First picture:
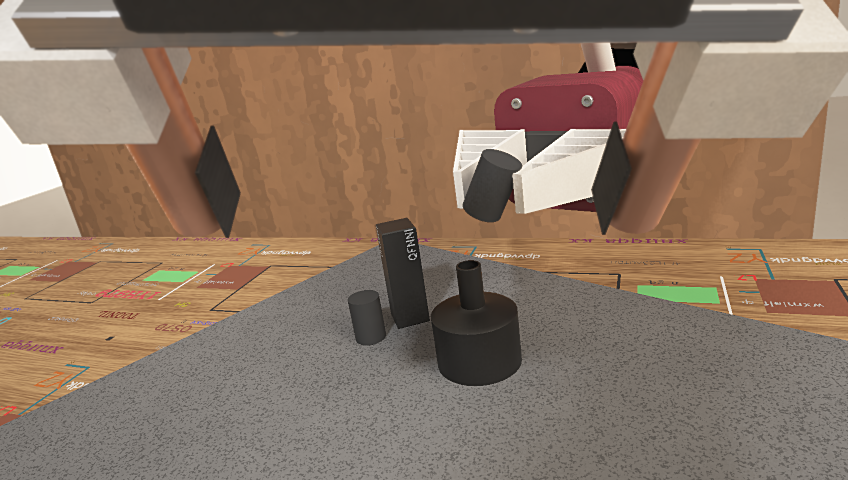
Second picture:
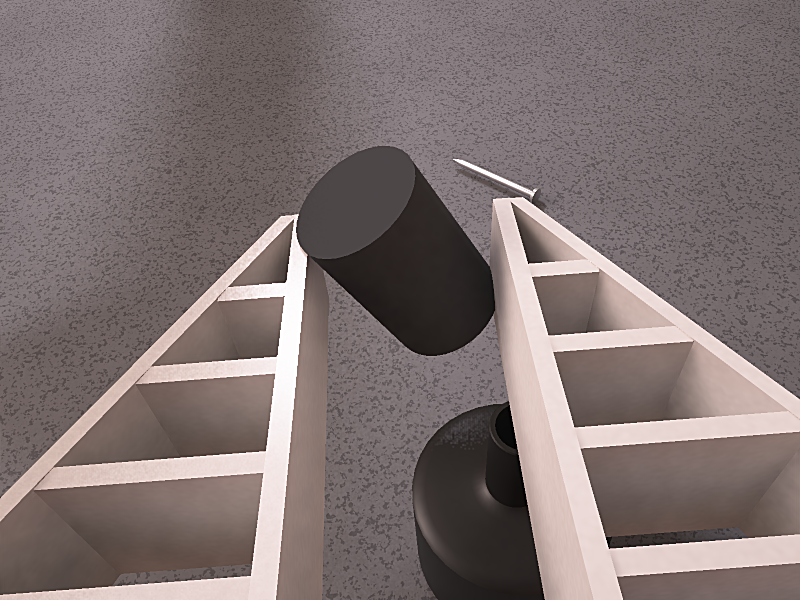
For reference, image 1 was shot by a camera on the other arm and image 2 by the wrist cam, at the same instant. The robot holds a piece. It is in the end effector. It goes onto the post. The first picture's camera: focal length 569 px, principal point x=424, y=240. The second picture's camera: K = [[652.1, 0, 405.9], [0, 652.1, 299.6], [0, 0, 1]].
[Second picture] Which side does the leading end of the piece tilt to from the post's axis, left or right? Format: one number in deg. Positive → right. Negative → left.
25
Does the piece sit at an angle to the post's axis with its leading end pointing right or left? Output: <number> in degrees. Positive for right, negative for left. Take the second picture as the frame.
25
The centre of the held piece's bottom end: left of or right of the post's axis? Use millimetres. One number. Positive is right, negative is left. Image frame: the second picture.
-12.6
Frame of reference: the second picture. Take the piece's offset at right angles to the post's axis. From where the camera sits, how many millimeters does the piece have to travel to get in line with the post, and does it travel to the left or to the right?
12.6 mm, to the right
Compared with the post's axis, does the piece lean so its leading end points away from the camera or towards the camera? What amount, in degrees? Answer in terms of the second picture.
Away, 9°
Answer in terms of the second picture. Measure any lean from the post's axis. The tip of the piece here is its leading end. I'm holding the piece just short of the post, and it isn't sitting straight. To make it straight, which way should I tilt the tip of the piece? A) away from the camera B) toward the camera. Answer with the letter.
B
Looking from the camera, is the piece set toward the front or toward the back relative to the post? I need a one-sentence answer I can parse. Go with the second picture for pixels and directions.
It is set toward the back.
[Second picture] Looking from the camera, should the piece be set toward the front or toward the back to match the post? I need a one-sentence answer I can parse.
It should be set toward the front.
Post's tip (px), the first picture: x=468, y=265
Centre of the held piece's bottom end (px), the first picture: x=481, y=211
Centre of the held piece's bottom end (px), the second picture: x=445, y=305
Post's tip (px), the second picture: x=522, y=426
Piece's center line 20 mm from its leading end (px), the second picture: x=370, y=219
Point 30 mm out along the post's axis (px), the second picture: x=539, y=307
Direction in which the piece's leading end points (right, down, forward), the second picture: [0.49, 0.51, 0.70]
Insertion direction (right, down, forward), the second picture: [0.05, 0.67, 0.74]
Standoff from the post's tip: 27.0 mm
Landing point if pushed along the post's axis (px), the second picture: x=447, y=410
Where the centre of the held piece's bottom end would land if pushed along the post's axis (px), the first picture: x=487, y=272
